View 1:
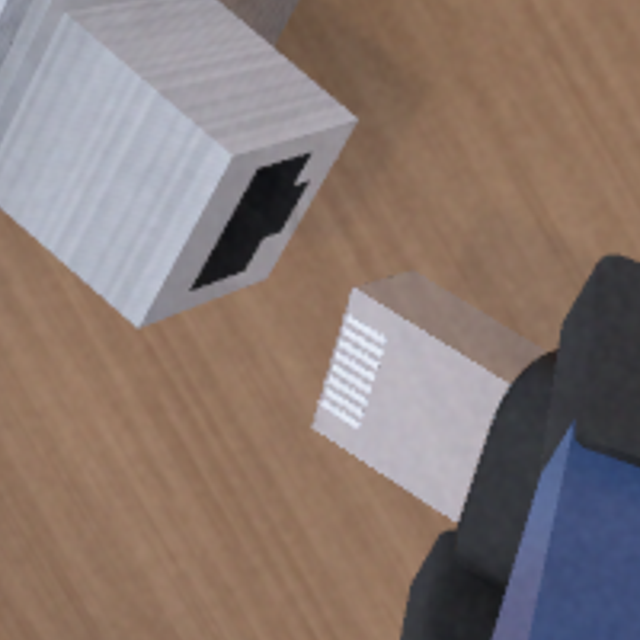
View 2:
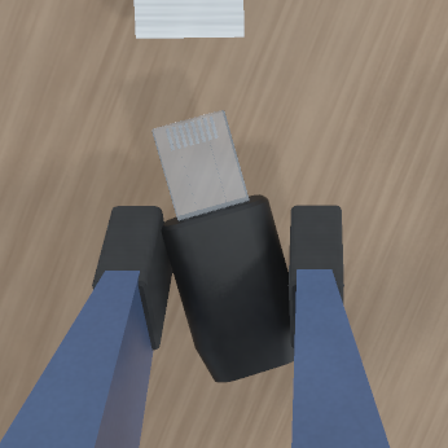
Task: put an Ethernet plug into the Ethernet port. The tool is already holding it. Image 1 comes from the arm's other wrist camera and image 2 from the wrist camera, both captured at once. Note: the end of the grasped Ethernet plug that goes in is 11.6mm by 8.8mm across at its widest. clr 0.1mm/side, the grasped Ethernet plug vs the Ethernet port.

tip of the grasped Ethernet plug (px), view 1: x=360, y=347
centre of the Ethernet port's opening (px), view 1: x=251, y=221
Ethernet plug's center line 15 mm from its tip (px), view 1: x=522, y=449
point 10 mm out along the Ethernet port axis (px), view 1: x=351, y=307
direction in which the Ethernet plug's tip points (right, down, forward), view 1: [-0.82, -0.47, 0.33]
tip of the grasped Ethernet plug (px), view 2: x=187, y=119
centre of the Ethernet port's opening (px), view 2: x=188, y=36
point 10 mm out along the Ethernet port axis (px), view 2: x=190, y=99
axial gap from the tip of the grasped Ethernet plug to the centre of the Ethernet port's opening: 13 mm
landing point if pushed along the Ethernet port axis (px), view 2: x=184, y=37
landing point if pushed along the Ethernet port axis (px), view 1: x=229, y=234
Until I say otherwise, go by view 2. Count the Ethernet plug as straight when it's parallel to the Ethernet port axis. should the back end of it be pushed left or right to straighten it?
left
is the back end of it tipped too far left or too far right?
right
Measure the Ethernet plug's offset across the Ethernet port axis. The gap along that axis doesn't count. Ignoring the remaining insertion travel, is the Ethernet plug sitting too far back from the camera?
No.
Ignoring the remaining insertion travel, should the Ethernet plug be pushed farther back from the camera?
Yes.
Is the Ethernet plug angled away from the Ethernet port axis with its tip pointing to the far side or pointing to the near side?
far side
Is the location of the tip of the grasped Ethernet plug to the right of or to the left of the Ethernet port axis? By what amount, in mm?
left, 1 mm
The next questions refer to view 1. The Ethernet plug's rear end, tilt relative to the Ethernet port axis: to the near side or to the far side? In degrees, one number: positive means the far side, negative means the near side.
-13
